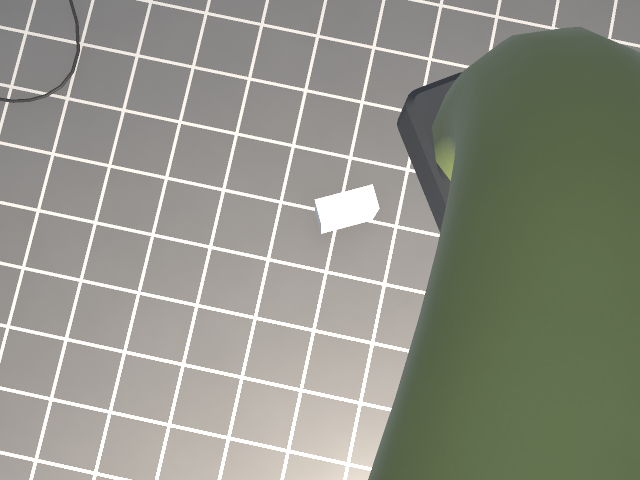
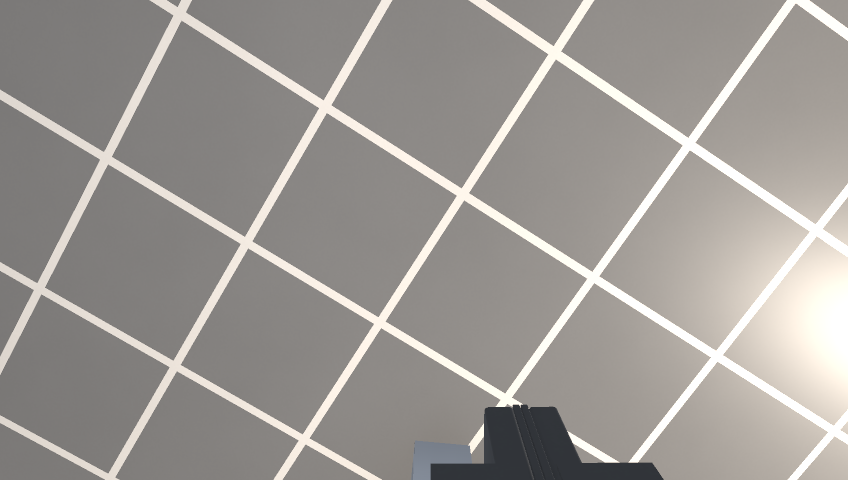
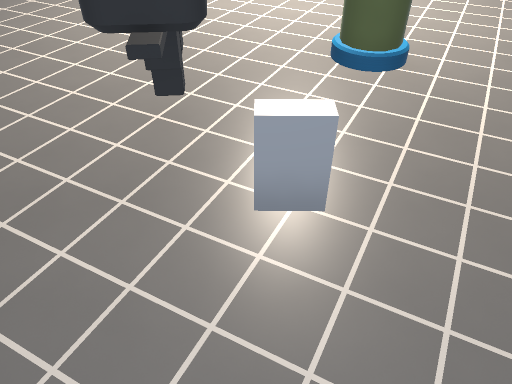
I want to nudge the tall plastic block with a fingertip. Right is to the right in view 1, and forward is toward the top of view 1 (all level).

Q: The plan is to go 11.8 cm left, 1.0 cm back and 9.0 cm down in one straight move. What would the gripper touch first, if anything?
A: The tall plastic block
